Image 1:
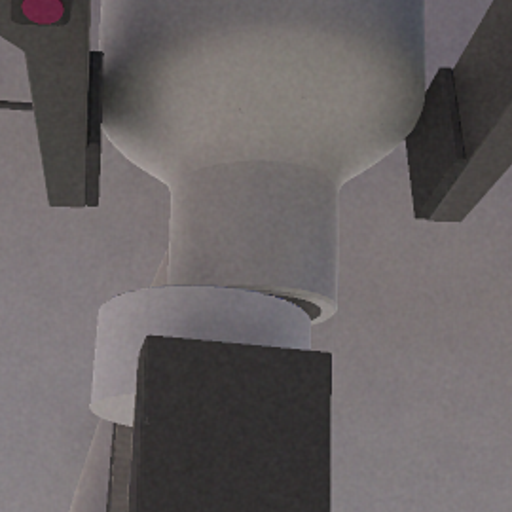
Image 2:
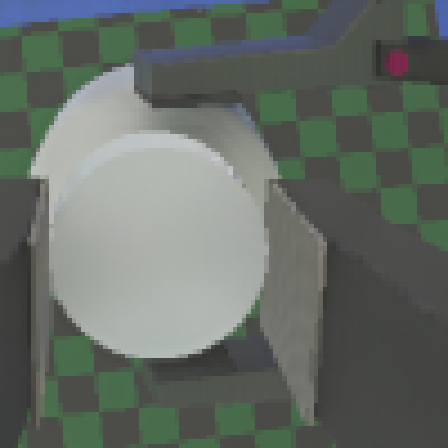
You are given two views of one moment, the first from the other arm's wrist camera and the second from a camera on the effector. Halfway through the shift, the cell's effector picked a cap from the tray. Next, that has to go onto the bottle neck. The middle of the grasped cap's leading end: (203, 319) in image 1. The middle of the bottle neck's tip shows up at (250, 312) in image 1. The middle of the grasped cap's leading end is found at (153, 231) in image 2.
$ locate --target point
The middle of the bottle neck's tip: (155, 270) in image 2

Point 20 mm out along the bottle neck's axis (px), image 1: (247, 438)
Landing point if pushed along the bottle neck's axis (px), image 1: (203, 309)
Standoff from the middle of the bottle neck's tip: 1.6 mm
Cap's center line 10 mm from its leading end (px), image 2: (156, 247)
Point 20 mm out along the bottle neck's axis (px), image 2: (156, 312)
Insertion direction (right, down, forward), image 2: [0.05, -0.31, 0.95]

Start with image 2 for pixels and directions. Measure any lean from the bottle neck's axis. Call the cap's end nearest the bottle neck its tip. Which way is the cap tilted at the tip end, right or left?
Left

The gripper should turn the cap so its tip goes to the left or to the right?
So the tip goes to the right.

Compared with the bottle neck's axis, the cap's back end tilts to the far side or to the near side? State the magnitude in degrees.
Near side, 2°

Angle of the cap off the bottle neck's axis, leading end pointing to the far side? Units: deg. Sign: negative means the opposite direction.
2

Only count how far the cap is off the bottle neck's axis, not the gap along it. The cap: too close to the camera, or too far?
Too close

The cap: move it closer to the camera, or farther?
Farther
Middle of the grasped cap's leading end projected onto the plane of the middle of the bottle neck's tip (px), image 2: (153, 228)

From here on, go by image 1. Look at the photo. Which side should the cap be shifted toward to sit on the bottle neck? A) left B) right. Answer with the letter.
B

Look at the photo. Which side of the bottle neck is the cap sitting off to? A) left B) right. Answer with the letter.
A
